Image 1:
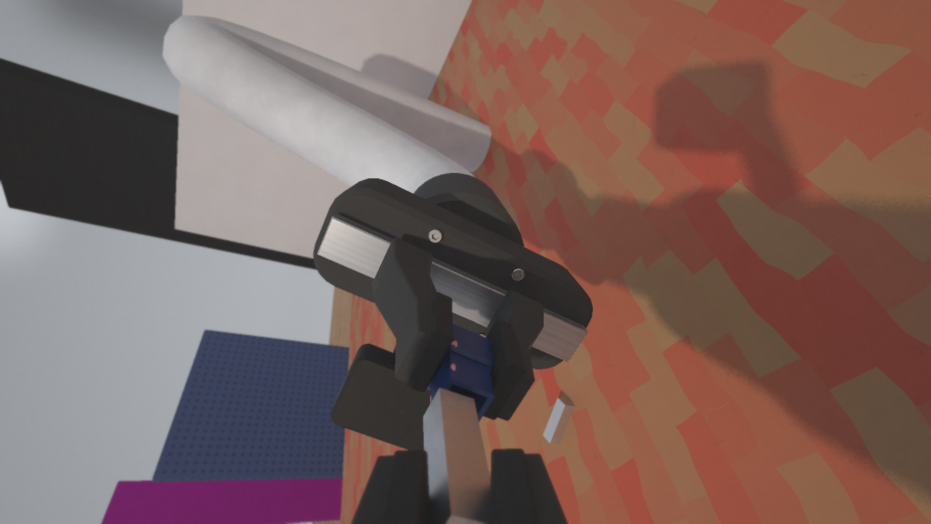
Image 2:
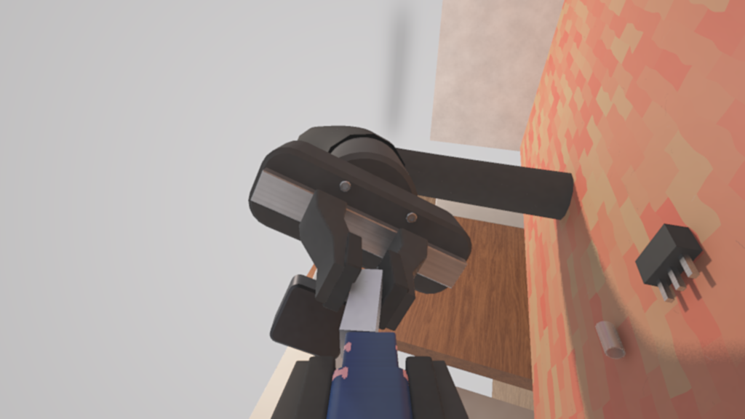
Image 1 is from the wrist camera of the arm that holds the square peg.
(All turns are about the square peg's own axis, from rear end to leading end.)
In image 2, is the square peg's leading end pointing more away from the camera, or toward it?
toward

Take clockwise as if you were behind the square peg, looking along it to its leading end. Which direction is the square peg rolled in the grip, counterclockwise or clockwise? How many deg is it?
clockwise, 27 degrees

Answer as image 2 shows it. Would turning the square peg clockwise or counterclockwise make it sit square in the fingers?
clockwise
